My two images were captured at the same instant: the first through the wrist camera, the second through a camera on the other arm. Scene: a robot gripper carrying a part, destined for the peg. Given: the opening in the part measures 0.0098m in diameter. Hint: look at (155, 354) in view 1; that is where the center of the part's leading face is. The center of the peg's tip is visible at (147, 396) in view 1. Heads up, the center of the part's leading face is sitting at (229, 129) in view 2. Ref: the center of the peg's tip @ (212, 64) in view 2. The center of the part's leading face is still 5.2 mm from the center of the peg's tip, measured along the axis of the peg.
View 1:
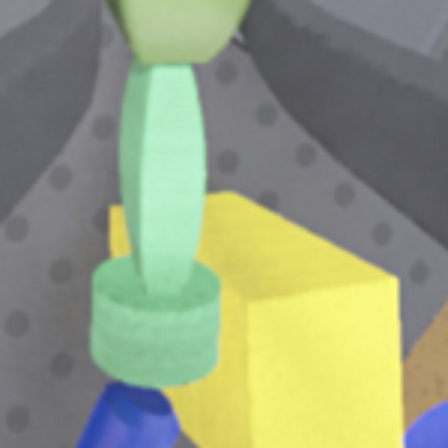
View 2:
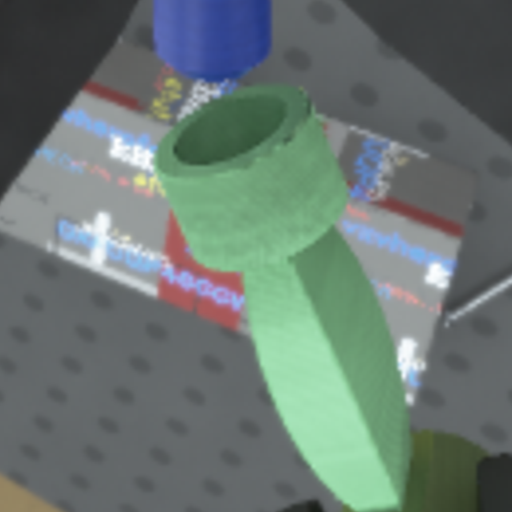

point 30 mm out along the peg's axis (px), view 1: (260, 155)
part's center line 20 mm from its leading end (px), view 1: (160, 175)
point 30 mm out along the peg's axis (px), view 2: (216, 392)
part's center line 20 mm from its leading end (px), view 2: (323, 339)
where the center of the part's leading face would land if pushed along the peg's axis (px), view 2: (229, 69)
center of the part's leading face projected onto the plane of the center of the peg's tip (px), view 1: (135, 395)

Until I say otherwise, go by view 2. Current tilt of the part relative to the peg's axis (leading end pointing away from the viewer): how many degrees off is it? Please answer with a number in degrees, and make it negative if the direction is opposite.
1.6

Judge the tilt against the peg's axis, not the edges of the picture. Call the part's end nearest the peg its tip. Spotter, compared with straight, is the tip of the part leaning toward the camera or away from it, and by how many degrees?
Away from the camera, 1.6°

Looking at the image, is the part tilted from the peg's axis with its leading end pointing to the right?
no

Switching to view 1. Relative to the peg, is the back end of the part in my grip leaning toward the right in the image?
No
